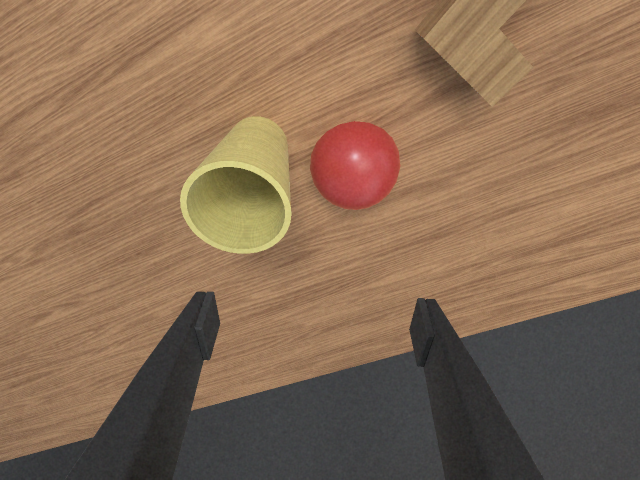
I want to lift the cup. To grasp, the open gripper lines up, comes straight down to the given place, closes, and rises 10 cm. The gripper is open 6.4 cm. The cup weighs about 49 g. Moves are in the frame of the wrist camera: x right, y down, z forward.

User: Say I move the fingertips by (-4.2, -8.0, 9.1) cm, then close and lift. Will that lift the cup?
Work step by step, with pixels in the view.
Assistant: Open fingertips: (186, 138) and (300, 141)
Their height above the table: 6.5 cm
Way in: clear.
The fingers overlap it by 2.5 cm from their tips.
They meet a corner or a slope.
That's too steep for friction to hold.
Answer: No.
